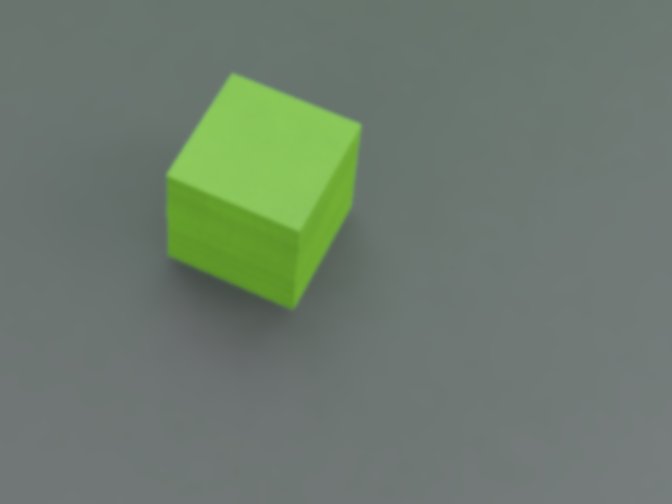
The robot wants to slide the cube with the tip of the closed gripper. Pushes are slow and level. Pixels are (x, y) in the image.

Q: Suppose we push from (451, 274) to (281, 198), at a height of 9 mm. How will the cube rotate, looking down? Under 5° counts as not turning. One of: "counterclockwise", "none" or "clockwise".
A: counterclockwise
